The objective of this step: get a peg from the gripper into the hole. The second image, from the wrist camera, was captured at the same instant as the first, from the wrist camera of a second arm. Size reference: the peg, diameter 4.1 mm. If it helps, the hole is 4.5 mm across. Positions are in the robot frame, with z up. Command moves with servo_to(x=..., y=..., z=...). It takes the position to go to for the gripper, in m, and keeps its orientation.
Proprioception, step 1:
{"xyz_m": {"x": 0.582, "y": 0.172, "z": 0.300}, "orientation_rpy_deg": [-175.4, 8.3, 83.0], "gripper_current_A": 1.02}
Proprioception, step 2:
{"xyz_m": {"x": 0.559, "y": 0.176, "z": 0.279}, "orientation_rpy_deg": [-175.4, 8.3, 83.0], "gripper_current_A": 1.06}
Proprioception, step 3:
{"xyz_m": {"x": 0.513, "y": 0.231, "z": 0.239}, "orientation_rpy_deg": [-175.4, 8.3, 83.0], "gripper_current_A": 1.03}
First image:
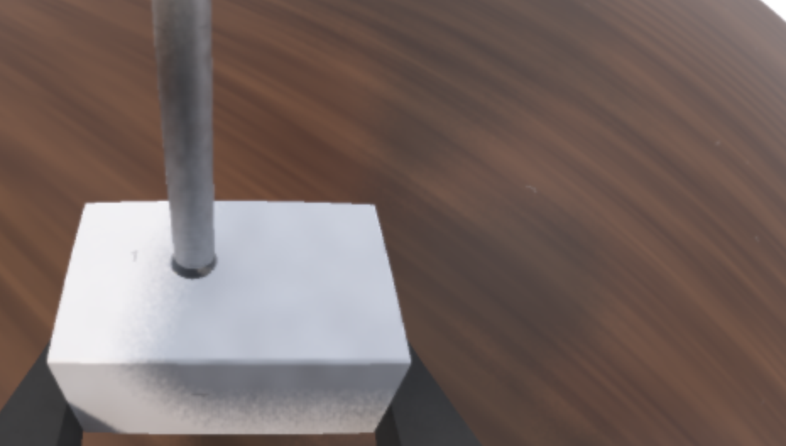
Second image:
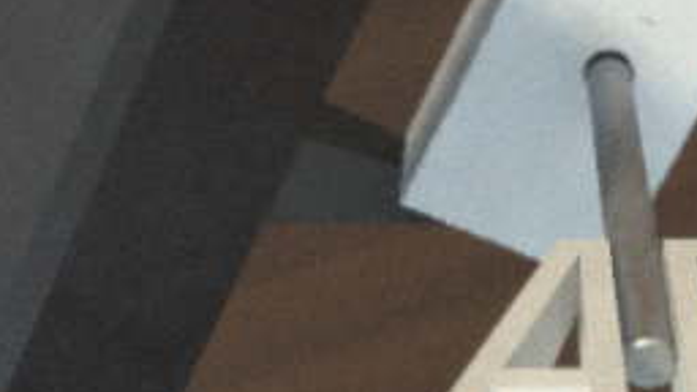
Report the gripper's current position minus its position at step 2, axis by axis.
{"x": -0.046, "y": 0.055, "z": -0.040}

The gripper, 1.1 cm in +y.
servo_to(x=0.513, y=0.242, z=0.239)
